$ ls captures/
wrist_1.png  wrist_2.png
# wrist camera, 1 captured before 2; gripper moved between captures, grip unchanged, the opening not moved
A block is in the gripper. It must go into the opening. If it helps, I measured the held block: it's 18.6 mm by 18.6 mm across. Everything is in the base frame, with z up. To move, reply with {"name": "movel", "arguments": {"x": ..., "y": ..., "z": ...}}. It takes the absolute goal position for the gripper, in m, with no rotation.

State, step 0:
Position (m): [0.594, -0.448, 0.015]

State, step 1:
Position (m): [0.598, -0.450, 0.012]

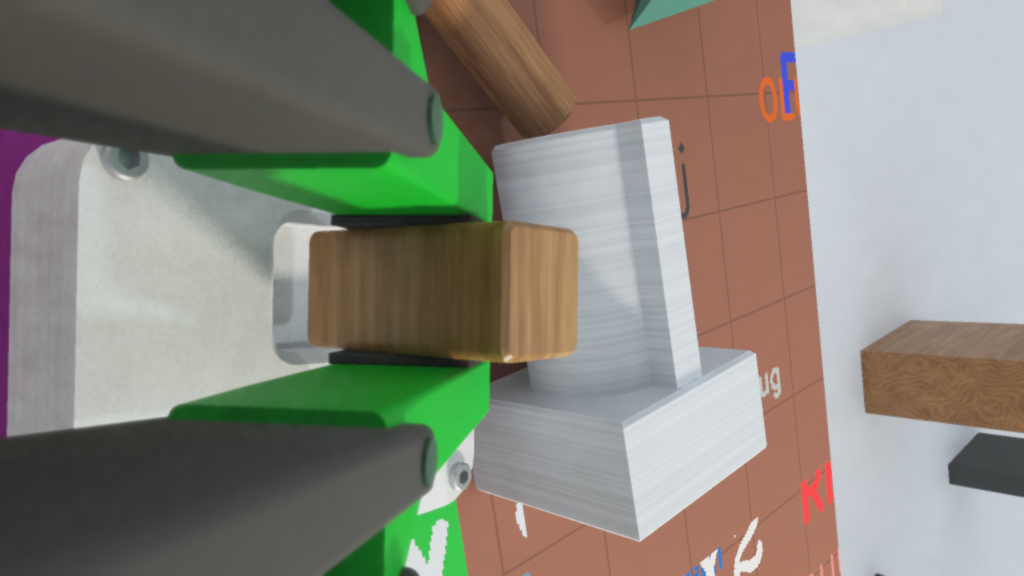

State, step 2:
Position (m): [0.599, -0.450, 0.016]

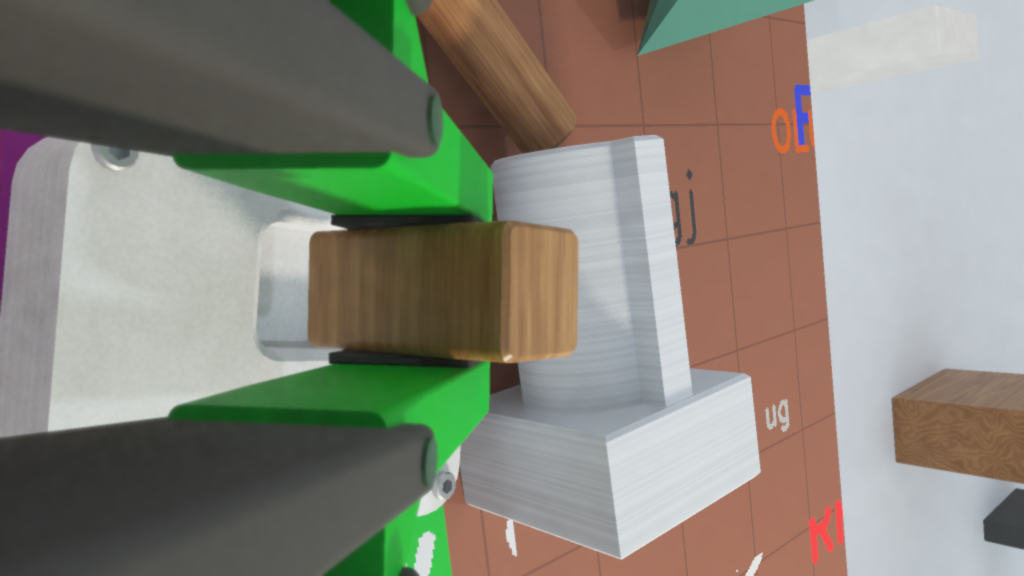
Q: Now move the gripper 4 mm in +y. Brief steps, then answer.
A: Now at [0.599, -0.450, 0.016]
Move by [0.000, 0.004, 0.000]
x: 0.599 + 0.000 = 0.599
y: -0.450 + 0.004 = -0.446
z: 0.016 + 0.000 = 0.016
So: {"name": "movel", "arguments": {"x": 0.599, "y": -0.446, "z": 0.016}}
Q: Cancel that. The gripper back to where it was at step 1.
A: {"name": "movel", "arguments": {"x": 0.598, "y": -0.450, "z": 0.012}}
